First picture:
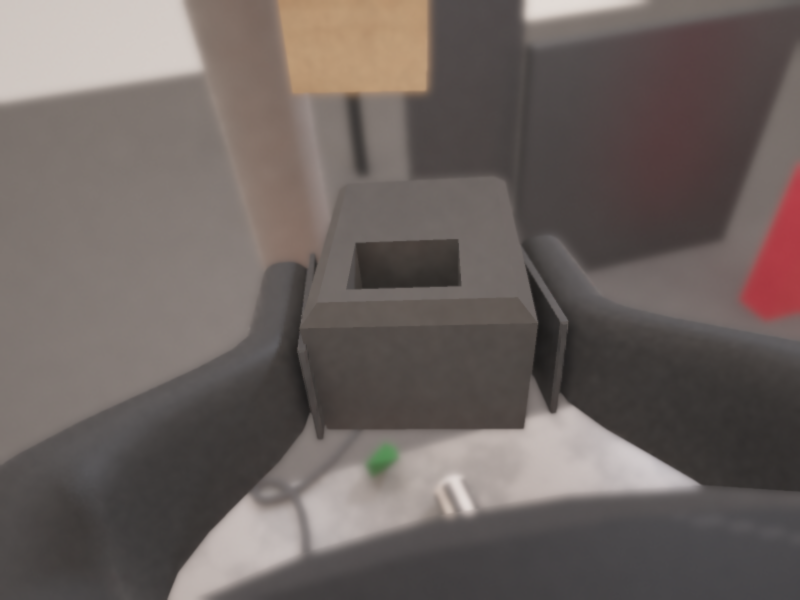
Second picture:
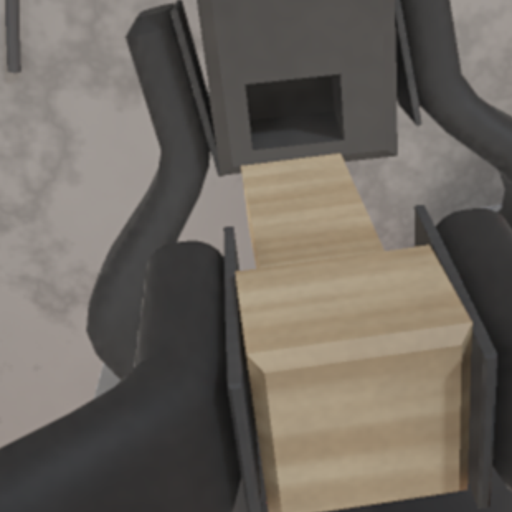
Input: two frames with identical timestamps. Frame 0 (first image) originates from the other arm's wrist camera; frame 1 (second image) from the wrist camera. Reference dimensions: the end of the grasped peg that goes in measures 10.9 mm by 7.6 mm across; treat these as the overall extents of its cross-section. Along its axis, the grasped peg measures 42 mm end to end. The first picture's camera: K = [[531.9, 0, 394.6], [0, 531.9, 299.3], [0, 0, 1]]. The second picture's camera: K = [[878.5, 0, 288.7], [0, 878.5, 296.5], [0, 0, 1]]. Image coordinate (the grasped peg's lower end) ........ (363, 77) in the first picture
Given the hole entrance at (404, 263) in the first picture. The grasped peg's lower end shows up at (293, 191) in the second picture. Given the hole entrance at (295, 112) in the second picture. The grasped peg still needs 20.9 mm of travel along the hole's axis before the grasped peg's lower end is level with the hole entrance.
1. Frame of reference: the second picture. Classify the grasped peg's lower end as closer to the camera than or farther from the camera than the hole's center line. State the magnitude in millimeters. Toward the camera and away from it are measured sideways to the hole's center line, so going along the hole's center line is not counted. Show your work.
The second picture: tip at (293, 191), hole at (295, 112)
The first picture: tip at (363, 77), hole at (404, 263)
Let g be the gap along the axis, d the offset away from the second picture's camera, and s the offset to the right in the second picture
s ≈ -2.2 mm
In the second picture it looks 8.3 mm out along the axis: 0.34 g + 0.94 d + 0.03 s = 8.3
In the first picture it looks 16.2 mm out along the axis: 0.81 g - 0.58 d + 0.02 s = 16.2
Solving: g = 21.0 mm, d = 1.3 mm
Final answer: farther, 1.3 mm

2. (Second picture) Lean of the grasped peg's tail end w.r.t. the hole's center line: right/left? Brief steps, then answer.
Tip at (293, 191)
30 mm back along its center line: (339, 341)
If it were straight, that would be at (323, 344)
The difference has a component of 15.9 px right
At about 12.22 px/mm, that's 15.9 / 12.22 = 1.3 mm
Its tail end leans asin(1.3 / 30) = 2° that way, so its tip points left
Final answer: right

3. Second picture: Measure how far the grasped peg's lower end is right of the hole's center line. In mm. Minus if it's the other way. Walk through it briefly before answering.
Tip at (293, 191), hole at (295, 112)
Gap along the axis ≈ 20.9 mm
Pushed straight in, it lands at (281, 125)
Its miss has a component of 17.1 px left
Scale that way ≈ 7.65 px/mm
Offset = 17.1 / 7.65 = 2.2 mm
Final answer: -2.2

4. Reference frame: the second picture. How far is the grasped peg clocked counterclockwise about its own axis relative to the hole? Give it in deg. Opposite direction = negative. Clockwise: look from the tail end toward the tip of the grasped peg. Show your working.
Across its tip, its midline runs from (245, 198) to (342, 185)
Matched to the hole, that would run from (245, 198) to (342, 185)
So it's rolled about 0°
Final answer: 0
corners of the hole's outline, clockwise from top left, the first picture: (355, 242), (458, 238), (461, 286), (346, 289)
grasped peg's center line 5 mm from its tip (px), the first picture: (358, 12)
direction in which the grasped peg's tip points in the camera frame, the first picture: [0.04, 0.77, 0.64]
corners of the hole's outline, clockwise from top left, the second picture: (244, 84), (340, 73), (344, 140), (252, 150)
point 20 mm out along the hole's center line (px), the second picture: (310, 173)
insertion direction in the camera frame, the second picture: [-0.08, -0.52, 0.85]
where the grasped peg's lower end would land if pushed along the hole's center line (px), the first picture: (385, 271)

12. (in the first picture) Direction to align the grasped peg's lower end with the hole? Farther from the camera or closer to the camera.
farther

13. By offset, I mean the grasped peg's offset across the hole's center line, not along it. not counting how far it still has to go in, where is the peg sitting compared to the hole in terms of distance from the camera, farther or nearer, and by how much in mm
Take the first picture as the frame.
nearer, 1.3 mm
